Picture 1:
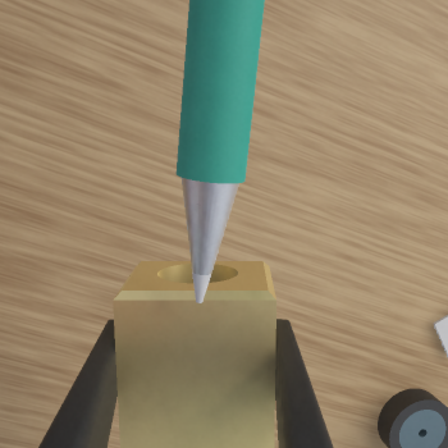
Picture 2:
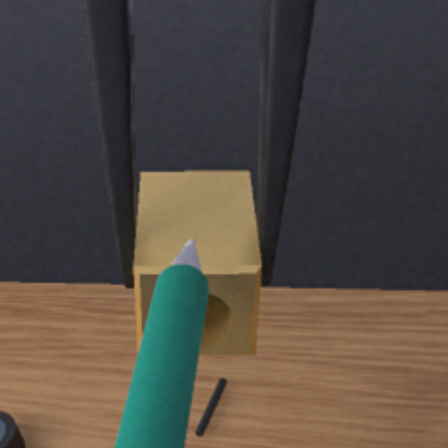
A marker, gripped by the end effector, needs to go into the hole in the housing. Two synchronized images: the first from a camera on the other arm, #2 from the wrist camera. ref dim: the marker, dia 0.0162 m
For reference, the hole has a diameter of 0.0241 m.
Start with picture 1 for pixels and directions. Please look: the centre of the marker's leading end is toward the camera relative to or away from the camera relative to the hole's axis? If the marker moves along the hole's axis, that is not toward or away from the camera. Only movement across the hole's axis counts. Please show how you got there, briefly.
Picture 1: leading end at (199, 301), hole at (197, 272)
Picture 2: leading end at (192, 240), hole at (198, 320)
Let g be the gap along the axis, d the offset away from picture 1's camera, and s the offset to the right in picture 1
s ≈ 0.2 mm
In picture 1 it looks -7.2 mm out along the axis: 0.97 g + 0.25 d = -7.2
In picture 2 it looks -26.4 mm out along the axis: 0.58 g + 0.82 d + 0.03 s = -26.4
Solving: g = 1.1 mm, d = -33.0 mm
Answer: toward

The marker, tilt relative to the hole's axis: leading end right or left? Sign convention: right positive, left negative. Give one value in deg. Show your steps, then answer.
Leading end at (199, 301)
50 mm back along its center line: (218, 92)
If it were straight, that would be at (196, 91)
The difference has a component of 22.2 px right
At about 4.43 px/mm, that's 22.2 / 4.43 = 5.0 mm
Its rear end leans asin(5.0 / 50) = 6° that way, so its leading end points left
Answer: -6

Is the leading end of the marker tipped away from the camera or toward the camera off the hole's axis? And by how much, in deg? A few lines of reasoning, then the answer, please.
If it were straight, the marker would be seen about 73° from end-on
It's seen about 70° from end-on
Its rear end leans 73 - 70 = 3° toward the camera, so its leading end points away from the camera
Answer: away, 3°
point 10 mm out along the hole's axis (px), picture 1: (197, 239)
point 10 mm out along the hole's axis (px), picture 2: (198, 337)
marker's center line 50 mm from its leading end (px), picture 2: (175, 321)
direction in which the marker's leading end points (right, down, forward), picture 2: [0.13, -0.61, 0.78]
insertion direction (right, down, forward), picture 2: [0.03, -0.65, 0.76]
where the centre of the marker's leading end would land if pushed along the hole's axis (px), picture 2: (192, 238)
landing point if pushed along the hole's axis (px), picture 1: (199, 305)
